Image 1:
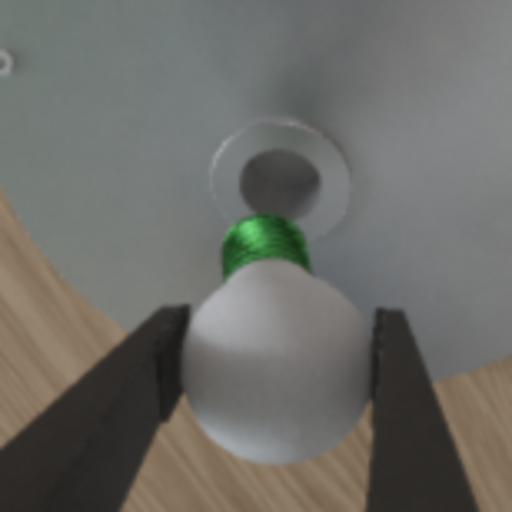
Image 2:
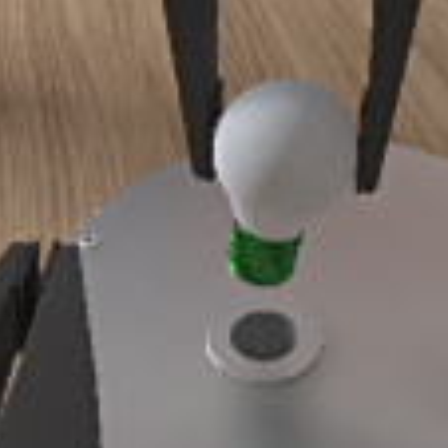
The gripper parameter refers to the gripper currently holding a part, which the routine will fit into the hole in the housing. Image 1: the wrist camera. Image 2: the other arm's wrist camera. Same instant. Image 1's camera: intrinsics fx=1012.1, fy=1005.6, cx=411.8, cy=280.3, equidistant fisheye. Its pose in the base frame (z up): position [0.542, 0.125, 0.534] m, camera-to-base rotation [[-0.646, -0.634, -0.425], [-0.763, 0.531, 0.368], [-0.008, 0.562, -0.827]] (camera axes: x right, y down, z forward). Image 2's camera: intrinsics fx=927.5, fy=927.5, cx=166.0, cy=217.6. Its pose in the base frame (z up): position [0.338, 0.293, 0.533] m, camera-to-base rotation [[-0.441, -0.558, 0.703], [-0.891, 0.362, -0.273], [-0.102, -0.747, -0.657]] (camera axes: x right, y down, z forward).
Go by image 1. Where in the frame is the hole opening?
(280, 186)
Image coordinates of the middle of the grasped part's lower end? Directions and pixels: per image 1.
(264, 248)
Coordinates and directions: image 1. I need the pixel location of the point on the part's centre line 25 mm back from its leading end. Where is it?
(273, 325)
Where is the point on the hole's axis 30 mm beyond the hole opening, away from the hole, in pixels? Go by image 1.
(261, 263)
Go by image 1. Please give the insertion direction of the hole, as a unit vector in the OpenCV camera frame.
[0.01, -0.56, 0.83]
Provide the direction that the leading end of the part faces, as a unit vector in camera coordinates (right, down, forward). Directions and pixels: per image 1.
[-0.18, -0.55, 0.81]
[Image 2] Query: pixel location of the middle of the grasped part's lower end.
(260, 264)
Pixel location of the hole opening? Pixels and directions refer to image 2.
(263, 335)
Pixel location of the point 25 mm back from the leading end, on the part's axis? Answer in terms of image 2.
(277, 189)
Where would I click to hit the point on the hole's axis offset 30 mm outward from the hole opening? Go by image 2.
(259, 253)
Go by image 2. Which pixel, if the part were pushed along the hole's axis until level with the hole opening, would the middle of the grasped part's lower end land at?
(263, 334)
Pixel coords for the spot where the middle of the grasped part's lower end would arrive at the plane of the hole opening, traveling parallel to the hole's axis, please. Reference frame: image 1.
(280, 184)
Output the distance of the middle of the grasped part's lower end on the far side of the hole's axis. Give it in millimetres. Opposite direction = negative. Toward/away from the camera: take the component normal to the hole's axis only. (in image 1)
-0.5
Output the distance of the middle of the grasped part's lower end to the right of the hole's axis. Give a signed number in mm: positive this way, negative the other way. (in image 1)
-0.2
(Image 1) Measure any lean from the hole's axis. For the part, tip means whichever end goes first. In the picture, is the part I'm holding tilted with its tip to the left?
Yes
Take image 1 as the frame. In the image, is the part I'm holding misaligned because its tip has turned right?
No
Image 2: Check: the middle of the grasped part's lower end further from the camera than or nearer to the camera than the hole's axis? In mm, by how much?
0.5 mm further
